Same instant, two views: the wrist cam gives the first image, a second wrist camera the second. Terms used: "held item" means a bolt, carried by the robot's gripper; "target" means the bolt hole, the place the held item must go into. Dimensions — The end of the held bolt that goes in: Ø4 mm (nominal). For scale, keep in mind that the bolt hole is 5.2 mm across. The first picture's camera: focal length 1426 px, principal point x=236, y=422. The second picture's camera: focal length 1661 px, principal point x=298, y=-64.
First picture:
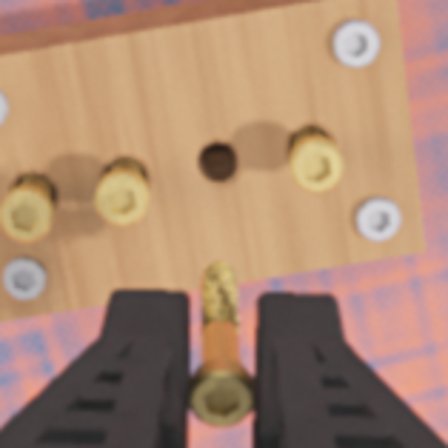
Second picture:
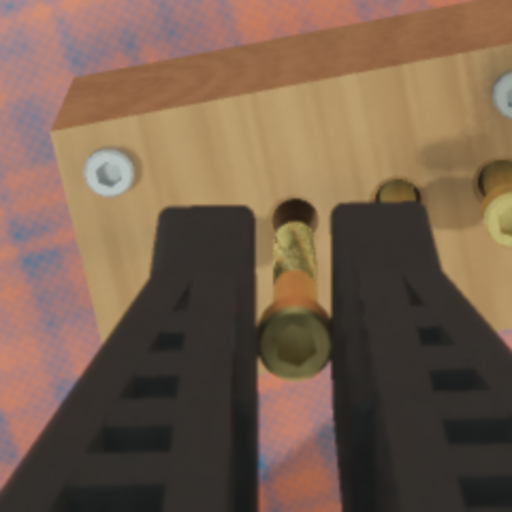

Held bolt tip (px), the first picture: x=219, y=277
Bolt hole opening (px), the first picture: x=217, y=163
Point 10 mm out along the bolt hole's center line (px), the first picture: x=219, y=183
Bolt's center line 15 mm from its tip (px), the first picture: x=220, y=338
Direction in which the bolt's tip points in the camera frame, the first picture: [-0.02, -0.50, 0.86]
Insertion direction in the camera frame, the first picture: [-0.03, -0.40, 0.92]
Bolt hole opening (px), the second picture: x=295, y=222
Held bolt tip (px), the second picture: x=294, y=241
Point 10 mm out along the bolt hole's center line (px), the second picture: x=295, y=260
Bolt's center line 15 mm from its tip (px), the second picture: x=294, y=291
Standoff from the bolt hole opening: 22.4 mm
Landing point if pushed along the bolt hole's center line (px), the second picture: x=295, y=158
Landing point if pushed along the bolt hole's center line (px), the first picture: x=215, y=222

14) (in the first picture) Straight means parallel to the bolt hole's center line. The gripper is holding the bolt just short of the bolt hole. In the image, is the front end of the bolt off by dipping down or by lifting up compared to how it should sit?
up

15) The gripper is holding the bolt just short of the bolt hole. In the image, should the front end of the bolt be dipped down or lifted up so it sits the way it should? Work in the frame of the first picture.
down

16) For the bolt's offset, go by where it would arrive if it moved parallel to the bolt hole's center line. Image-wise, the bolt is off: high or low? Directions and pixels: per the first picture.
Low

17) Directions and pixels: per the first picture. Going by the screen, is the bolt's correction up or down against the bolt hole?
The correction is up on the screen.
